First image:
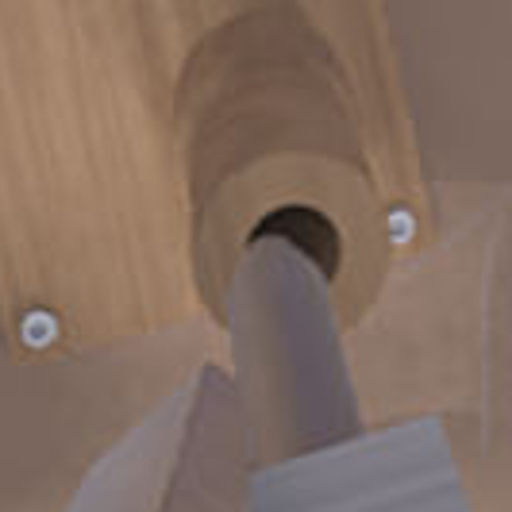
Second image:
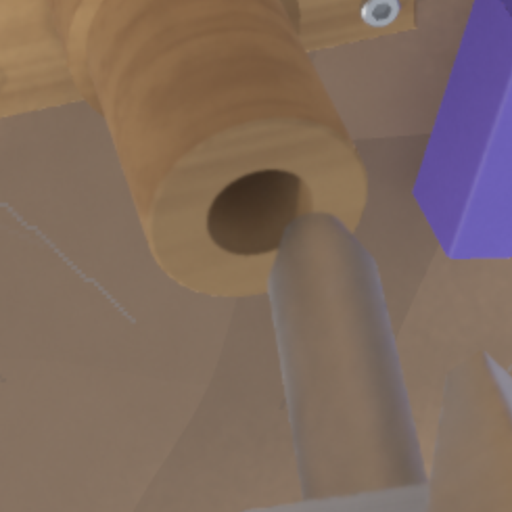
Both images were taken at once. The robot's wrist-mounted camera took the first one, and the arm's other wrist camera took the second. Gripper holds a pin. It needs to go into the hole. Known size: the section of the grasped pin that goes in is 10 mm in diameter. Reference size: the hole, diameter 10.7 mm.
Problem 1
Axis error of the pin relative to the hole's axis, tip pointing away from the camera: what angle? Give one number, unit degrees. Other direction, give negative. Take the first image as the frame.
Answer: -9
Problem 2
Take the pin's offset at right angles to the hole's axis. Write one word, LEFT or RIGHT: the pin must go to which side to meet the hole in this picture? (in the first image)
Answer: RIGHT
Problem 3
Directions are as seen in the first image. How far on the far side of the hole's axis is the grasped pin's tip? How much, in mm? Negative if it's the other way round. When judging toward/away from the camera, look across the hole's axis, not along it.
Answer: -3.2
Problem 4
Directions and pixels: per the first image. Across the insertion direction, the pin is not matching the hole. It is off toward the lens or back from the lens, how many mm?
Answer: Toward the lens, 3.2 mm.
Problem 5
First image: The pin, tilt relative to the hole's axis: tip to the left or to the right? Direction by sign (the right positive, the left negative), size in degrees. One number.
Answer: -1
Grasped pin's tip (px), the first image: [269, 261]
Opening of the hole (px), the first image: [293, 253]
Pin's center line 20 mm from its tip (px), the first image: [296, 399]
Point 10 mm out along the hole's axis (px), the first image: [302, 297]
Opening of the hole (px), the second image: [260, 213]
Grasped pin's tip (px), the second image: [314, 234]
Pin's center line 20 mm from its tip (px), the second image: [346, 396]
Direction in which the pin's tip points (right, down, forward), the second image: [-0.15, -0.63, 0.76]
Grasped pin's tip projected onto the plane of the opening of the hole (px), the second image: [291, 185]
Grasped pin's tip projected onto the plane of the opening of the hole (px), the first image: [264, 230]
